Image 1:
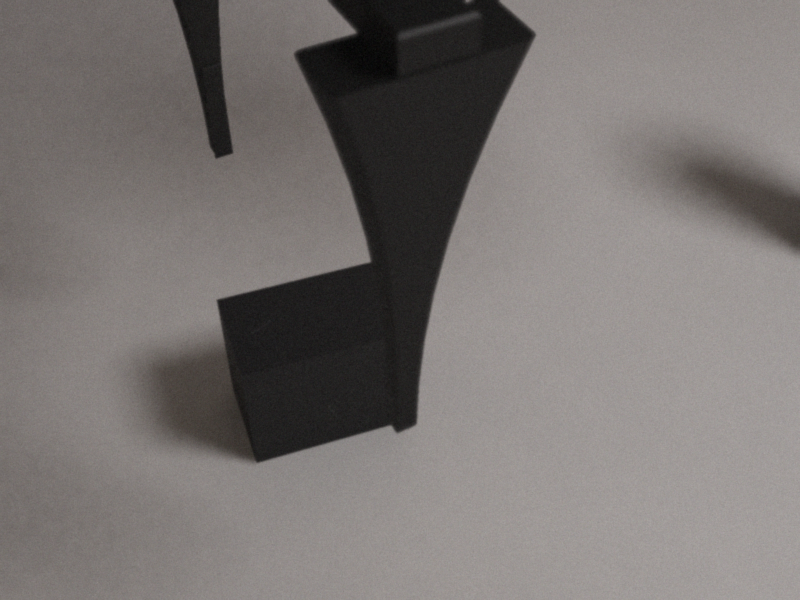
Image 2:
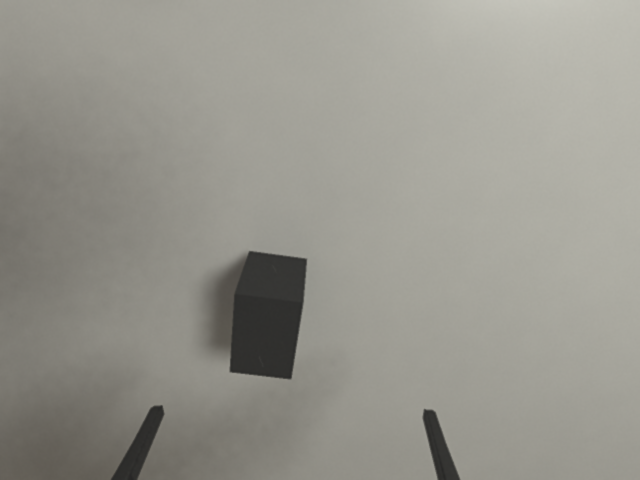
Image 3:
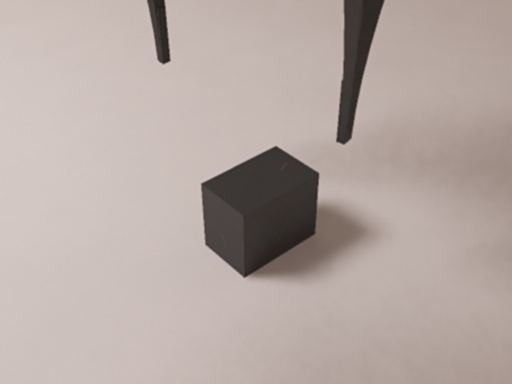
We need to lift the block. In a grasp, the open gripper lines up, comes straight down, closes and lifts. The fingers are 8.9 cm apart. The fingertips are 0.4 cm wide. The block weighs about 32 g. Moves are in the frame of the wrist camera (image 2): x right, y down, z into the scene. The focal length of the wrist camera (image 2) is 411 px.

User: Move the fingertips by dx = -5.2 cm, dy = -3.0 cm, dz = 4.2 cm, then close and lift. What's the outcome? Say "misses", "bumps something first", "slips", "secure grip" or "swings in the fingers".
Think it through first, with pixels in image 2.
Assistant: Open fingertips: [83, 303] and [282, 306]
Their height above the table: 1.2 cm
Way in: a finger hits the block at [279, 333].
Answer: bumps something first
